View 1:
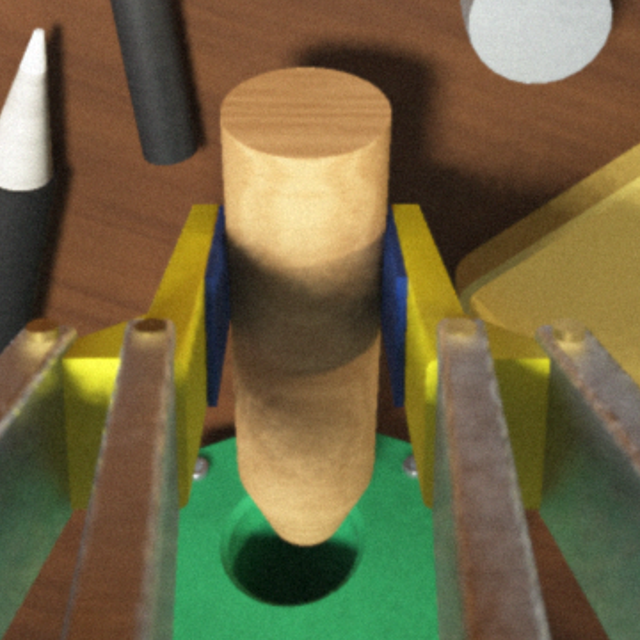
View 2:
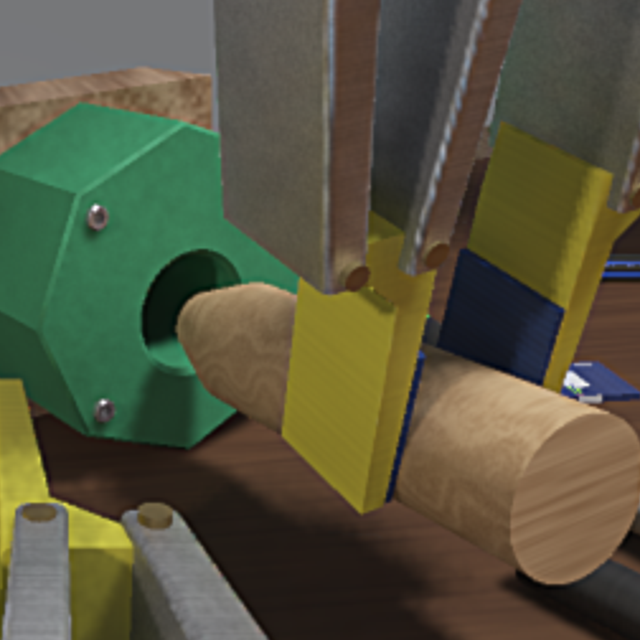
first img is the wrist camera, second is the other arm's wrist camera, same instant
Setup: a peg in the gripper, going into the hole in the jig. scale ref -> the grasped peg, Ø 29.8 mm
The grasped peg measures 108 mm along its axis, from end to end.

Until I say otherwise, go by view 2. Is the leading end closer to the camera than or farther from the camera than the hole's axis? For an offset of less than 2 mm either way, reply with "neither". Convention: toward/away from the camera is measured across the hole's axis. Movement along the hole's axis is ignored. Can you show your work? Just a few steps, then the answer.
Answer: View 2: leading end at (205, 324), hole at (192, 313)
View 1: leading end at (305, 512), hole at (292, 538)
Let g be the gap along the axis, d the offset away from view 2's camera, and s the offset downward in view 2
s ≈ 1.3 mm
In view 2 it looks 3.9 mm out along the axis: 0.67 g + 0.74 d = 3.9
In view 1 it looks 3.8 mm across the axis (right is positive): -0.74 d + 0.67 s = 3.8
Solving: g = 10.2 mm, d = -4.0 mm
Final answer: closer

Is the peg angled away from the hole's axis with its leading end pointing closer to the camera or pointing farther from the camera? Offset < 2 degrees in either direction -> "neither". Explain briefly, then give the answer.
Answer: Leading end at (205, 324)
50 mm back along its center line: (338, 386)
If it were straight, that would be at (355, 388)
The difference has a component of 15.5 px closer to the camera
At about 3.2 px/mm, that's 15.5 / 3.2 = 4.8 mm
Its tail end leans asin(4.8 / 50) = 6° that way, so its leading end points farther from the camera
Final answer: farther
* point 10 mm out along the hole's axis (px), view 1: (288, 509)
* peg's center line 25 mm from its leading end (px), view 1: (305, 437)
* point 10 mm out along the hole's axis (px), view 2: (217, 323)
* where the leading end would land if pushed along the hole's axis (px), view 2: (180, 313)
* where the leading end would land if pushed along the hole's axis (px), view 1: (309, 541)
